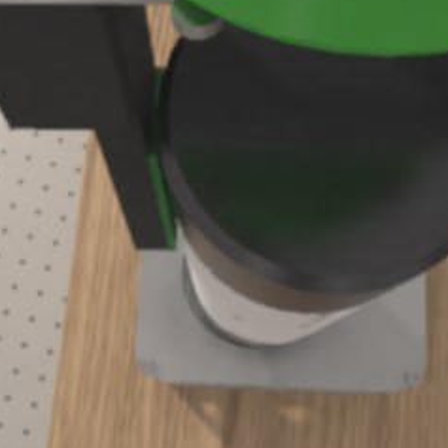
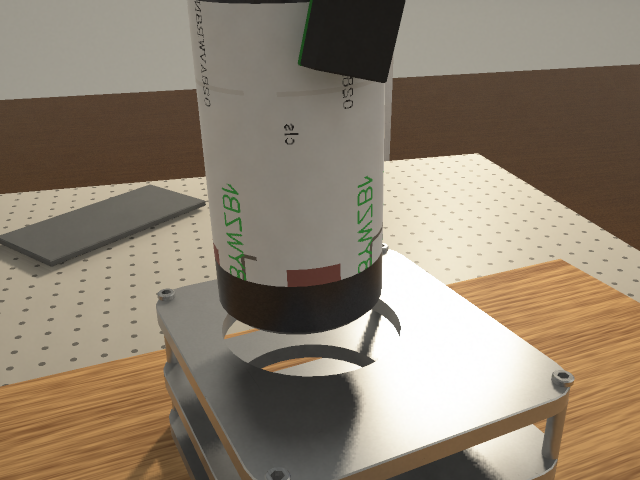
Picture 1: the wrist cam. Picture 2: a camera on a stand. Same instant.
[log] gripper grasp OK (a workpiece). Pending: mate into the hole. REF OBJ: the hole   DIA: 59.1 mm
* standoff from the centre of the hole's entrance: 14.2 mm
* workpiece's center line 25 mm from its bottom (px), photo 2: [297, 220]
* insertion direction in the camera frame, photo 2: [0.01, 0.91, 0.41]
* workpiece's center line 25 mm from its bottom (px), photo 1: [272, 260]
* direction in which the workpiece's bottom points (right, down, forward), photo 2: [0.03, 0.90, 0.44]
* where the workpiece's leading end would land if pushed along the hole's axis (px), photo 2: [301, 331]
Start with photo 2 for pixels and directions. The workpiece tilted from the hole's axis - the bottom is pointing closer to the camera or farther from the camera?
farther
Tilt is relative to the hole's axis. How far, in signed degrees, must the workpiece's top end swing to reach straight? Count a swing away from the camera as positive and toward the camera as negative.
+2°
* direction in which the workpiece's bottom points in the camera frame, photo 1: [-0.03, 0.09, 1.00]
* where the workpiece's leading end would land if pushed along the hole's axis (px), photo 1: [262, 285]
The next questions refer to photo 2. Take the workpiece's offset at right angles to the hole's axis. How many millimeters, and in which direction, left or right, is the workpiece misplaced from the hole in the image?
3.4 mm, left
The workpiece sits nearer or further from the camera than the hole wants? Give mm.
Nearer, 4.3 mm.
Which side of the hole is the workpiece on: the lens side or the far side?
the lens side
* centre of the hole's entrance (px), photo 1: [256, 273]
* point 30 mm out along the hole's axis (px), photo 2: [310, 241]
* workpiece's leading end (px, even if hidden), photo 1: [265, 277]
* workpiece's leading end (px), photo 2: [300, 292]
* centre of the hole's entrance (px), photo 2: [311, 324]
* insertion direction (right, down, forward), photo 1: [-0.01, 0.13, 0.99]
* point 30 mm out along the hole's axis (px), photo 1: [261, 250]
